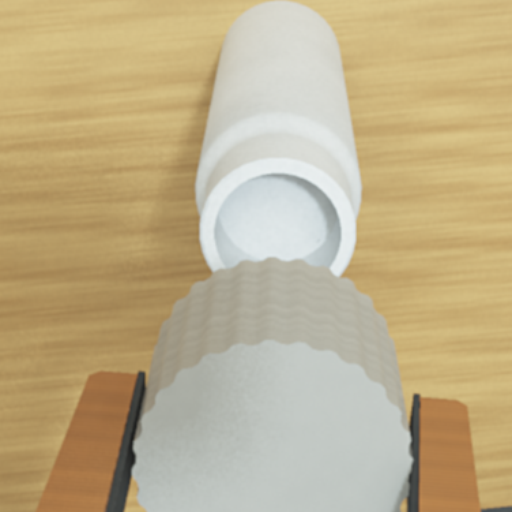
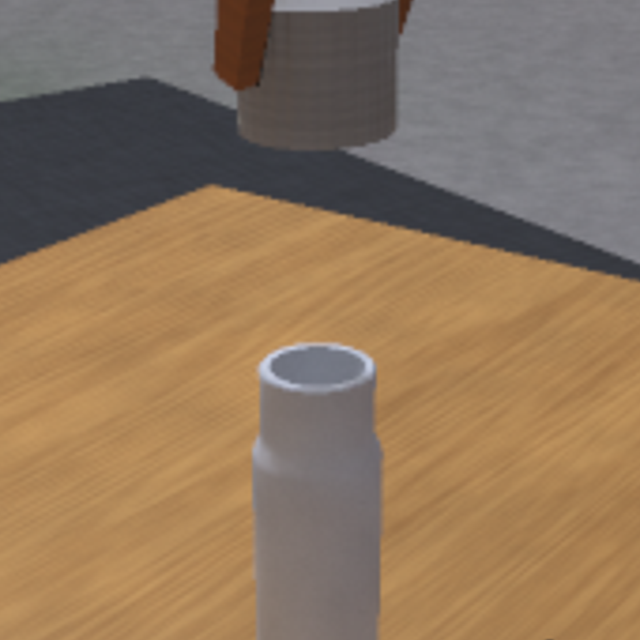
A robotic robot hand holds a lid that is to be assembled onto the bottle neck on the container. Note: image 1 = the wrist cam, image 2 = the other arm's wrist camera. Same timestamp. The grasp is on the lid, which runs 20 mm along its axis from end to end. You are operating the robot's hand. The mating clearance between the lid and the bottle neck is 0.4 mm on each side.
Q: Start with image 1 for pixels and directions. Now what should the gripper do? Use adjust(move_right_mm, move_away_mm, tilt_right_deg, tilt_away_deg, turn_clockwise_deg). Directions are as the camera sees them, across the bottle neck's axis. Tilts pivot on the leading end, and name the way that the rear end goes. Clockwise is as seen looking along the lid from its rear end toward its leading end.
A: adjust(0.0, -0.1, 0, 0, 0)
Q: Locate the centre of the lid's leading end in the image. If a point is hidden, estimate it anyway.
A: (275,370)
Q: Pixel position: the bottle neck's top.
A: (278,233)
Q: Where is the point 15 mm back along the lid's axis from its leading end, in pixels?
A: (274,441)
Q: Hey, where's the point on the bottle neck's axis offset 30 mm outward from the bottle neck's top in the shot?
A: (276,328)
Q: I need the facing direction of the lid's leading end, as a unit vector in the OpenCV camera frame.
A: [-0.05, -0.36, 0.93]
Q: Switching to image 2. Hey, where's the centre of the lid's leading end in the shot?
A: (316,128)
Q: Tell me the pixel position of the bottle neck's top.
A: (317,365)
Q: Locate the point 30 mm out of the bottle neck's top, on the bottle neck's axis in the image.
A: (316,193)
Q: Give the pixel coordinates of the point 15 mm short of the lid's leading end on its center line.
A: (316,30)
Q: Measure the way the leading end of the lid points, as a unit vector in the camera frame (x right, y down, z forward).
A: [0.03, 0.87, 0.49]
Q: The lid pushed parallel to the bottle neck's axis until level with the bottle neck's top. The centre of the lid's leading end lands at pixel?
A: (317,366)
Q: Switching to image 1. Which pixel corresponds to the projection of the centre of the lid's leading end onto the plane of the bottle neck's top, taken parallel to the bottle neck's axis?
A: (277,234)
